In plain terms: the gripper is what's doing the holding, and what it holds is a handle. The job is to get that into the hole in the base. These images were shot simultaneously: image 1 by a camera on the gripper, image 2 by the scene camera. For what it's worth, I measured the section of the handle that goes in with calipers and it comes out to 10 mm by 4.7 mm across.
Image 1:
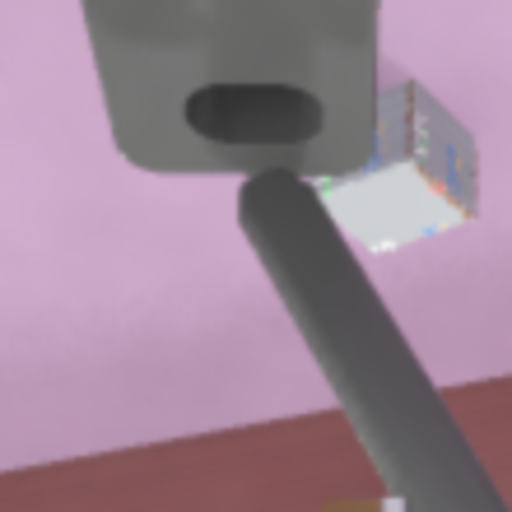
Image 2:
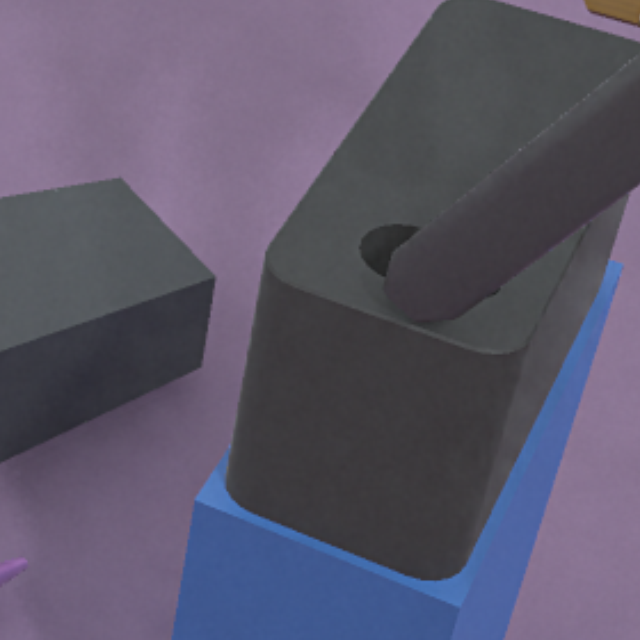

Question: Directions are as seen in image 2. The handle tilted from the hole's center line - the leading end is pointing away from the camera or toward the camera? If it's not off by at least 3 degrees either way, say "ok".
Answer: Away
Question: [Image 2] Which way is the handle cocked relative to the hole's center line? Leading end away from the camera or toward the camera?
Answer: Away
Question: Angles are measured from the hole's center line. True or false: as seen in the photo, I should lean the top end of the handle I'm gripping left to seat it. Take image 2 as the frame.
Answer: True
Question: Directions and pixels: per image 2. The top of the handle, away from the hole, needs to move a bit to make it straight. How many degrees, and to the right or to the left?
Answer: 28.5° to the left
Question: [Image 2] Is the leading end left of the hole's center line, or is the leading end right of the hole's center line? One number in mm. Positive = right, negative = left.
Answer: -2
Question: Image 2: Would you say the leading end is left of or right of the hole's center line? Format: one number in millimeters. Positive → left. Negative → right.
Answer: +2
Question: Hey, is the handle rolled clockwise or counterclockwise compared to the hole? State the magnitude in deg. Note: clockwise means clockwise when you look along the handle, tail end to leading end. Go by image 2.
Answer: 0.0 degrees
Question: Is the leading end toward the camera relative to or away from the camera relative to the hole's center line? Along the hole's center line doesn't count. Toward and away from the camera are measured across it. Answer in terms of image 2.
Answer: Toward
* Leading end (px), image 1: (261, 180)
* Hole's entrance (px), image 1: (255, 114)
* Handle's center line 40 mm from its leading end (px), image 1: (423, 456)
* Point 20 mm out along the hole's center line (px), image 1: (240, 261)
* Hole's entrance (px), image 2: (431, 262)
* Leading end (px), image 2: (404, 301)
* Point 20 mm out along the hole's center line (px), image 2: (466, 116)
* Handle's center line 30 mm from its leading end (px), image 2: (593, 155)
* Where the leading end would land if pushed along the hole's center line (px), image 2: (401, 312)
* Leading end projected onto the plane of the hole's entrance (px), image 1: (262, 169)
